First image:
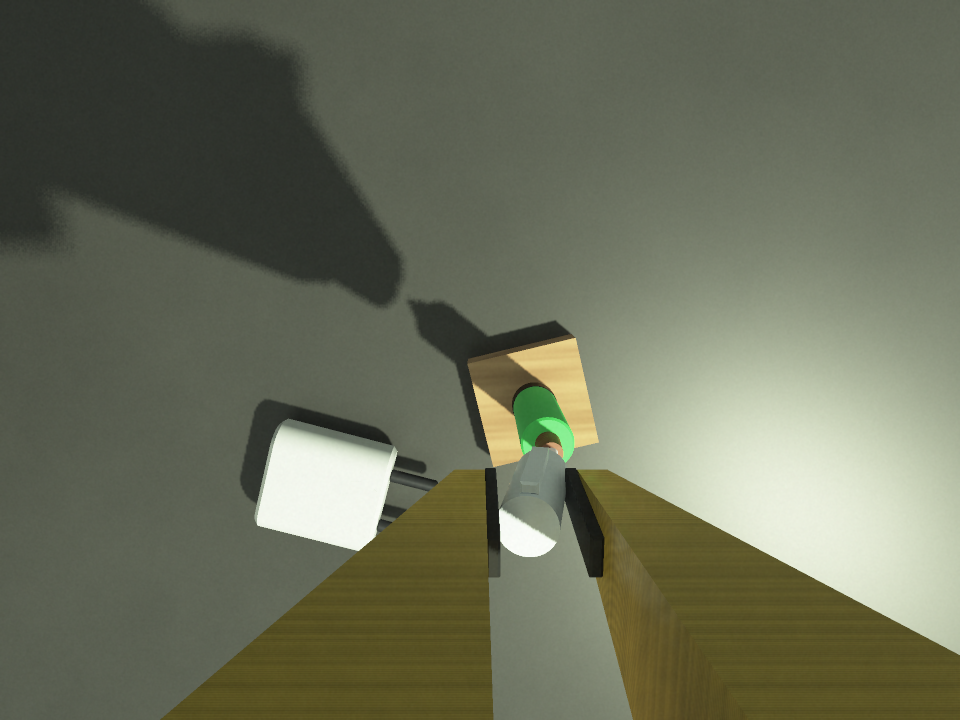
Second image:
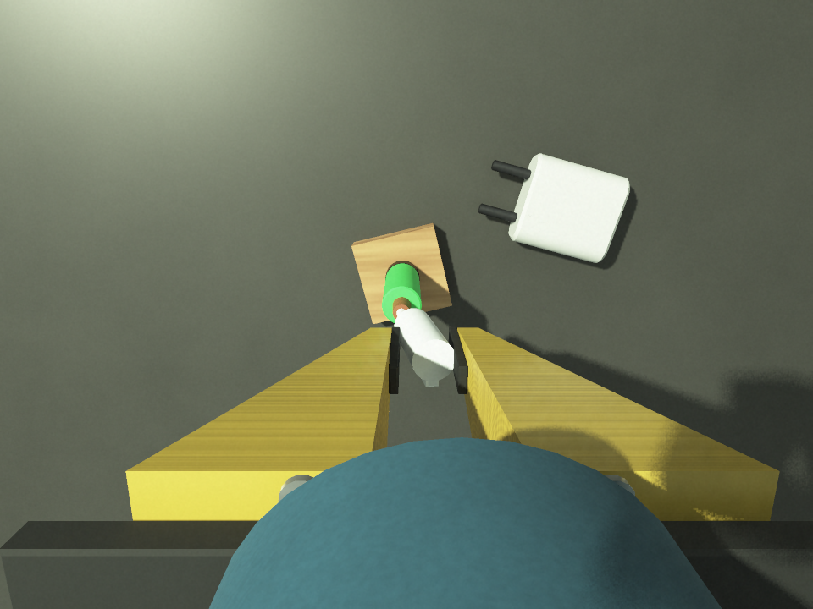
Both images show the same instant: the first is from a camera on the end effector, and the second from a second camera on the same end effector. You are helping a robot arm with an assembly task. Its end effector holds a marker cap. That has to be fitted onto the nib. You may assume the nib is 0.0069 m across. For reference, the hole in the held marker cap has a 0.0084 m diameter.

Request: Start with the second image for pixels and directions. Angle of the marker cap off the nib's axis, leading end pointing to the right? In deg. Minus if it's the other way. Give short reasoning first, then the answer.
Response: Leading end at (412,325)
30 mm back along its center line: (433,359)
If it were straight, that would be at (413,360)
The difference has a component of 19.9 px to the right
At about 3.63 px/mm, that's 19.9 / 3.63 = 5.5 mm
Its back end leans asin(5.5 / 30) = 11° that way, so its leading end points to the left
Answer: -11
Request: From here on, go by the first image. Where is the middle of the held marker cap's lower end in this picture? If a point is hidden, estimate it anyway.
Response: (542,473)
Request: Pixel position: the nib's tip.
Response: (554,461)
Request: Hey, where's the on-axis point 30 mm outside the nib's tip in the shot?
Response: (570,508)
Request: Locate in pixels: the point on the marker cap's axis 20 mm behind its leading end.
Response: (533,505)
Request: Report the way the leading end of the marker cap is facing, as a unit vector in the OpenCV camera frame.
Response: [0.18, -0.16, 0.97]
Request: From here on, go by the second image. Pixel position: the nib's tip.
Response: (401,318)
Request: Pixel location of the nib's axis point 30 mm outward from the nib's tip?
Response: (400,349)
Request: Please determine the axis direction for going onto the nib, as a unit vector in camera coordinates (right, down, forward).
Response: [0.00, -0.28, 0.96]
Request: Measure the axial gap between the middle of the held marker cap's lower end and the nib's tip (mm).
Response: 8.4
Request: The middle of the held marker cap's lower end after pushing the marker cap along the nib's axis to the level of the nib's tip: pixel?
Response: (412,318)
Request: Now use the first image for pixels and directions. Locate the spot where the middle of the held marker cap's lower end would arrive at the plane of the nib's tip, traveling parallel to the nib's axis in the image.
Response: (539,461)
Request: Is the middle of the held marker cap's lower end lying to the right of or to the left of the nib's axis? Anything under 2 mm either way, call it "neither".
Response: Left
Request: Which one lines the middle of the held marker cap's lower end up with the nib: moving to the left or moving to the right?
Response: Right
